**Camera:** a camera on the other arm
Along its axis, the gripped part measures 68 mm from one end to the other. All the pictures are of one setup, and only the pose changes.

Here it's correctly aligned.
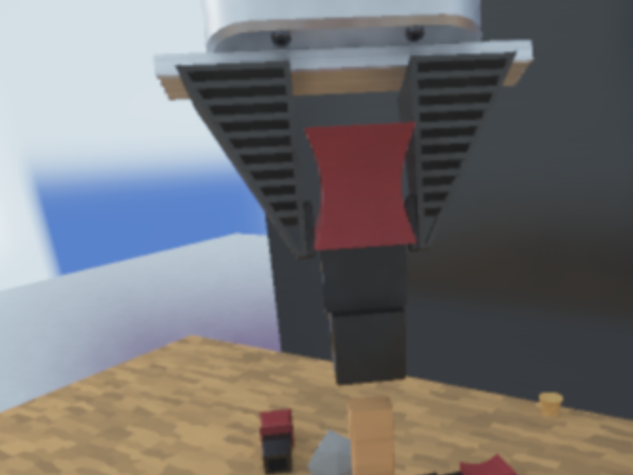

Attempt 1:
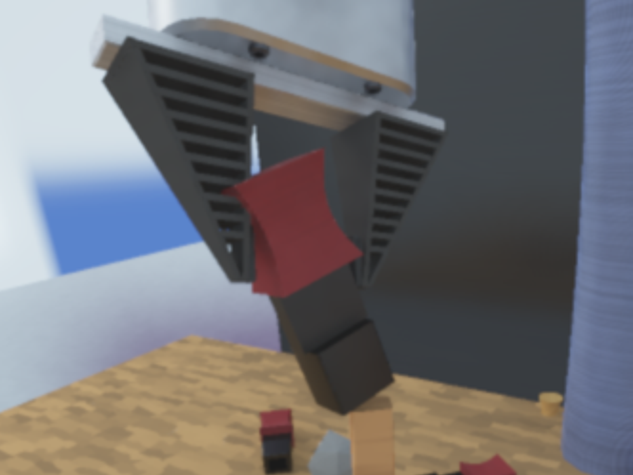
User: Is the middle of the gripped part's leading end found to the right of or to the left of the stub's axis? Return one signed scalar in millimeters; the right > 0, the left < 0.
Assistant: -4.3

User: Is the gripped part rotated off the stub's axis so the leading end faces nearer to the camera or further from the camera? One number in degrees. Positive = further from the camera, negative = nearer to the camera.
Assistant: 1.7

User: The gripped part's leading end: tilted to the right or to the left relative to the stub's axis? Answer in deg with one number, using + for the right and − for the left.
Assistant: 17.1

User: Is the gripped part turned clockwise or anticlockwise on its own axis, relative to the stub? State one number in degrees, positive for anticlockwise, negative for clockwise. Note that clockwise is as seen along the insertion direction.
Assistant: 29.0
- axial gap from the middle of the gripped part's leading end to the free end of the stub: 4.4 mm

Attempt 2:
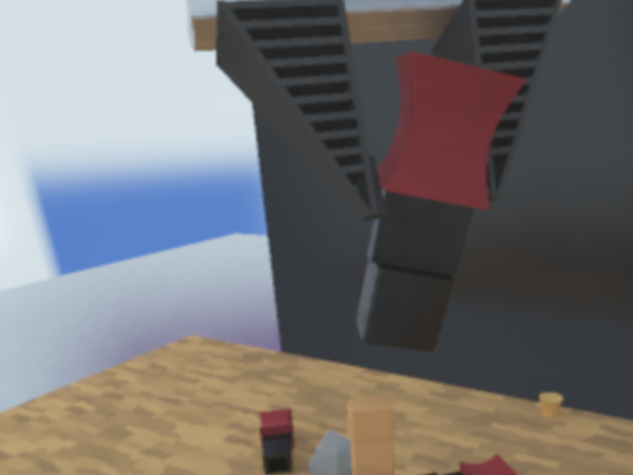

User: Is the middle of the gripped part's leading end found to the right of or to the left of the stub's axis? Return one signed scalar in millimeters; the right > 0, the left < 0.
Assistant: 8.0

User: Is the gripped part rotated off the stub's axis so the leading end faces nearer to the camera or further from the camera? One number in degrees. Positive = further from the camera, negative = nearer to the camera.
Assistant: 1.8

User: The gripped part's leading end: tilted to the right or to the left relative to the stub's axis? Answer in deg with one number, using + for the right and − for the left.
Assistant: -13.9

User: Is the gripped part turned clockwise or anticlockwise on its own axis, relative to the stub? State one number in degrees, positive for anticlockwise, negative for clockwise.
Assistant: 0.5
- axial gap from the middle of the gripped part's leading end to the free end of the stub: 23.9 mm
